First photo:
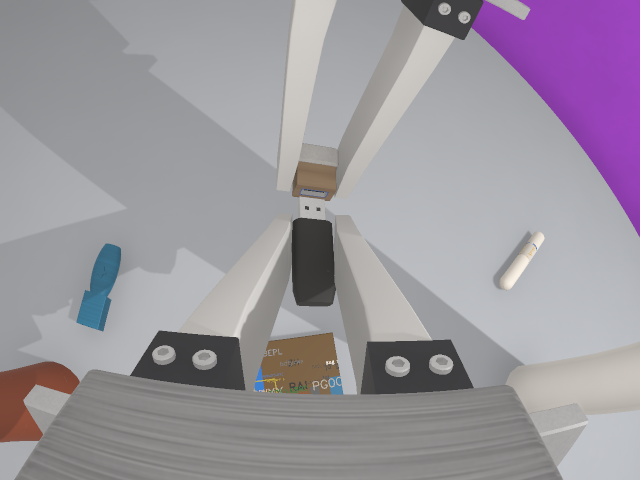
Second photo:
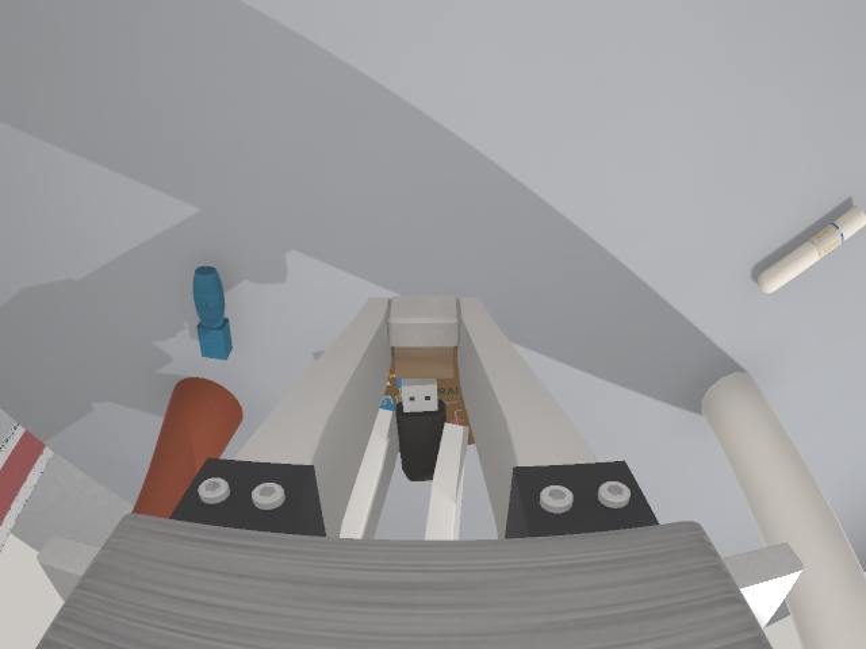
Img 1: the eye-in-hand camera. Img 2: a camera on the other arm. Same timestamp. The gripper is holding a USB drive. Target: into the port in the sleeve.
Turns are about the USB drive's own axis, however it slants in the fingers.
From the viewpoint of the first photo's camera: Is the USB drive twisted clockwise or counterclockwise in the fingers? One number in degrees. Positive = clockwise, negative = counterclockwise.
18

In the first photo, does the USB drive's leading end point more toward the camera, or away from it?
away
